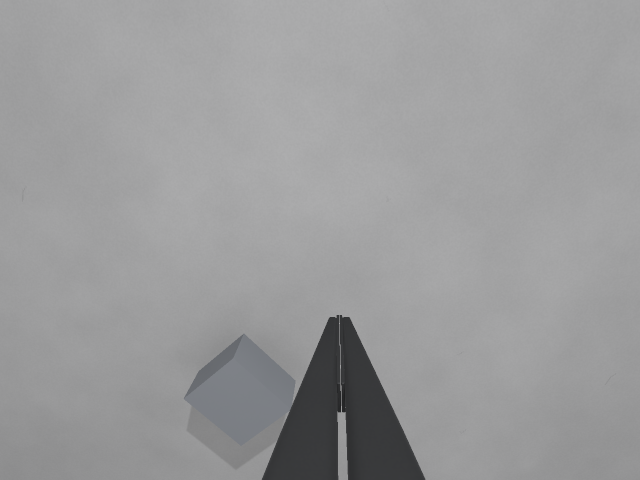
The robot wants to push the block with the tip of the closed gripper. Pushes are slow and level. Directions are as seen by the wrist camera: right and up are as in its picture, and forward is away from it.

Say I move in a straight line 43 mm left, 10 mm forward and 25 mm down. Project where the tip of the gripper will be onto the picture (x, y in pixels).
[235, 382]

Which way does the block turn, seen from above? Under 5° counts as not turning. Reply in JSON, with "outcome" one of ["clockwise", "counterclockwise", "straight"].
{"outcome": "counterclockwise"}

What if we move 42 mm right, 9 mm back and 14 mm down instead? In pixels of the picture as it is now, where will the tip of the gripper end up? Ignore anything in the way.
[458, 370]

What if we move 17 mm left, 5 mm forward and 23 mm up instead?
[295, 266]

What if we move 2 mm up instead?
[339, 321]
